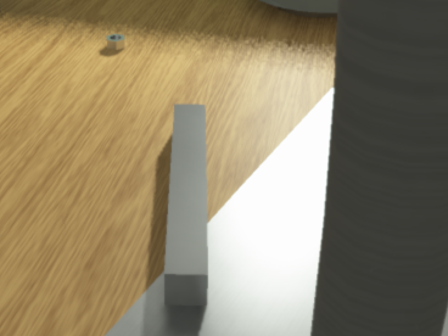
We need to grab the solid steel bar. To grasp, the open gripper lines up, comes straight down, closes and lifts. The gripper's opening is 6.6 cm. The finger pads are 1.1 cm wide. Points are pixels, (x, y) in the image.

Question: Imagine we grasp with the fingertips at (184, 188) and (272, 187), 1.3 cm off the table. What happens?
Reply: A finger hits the solid steel bar on the way in.
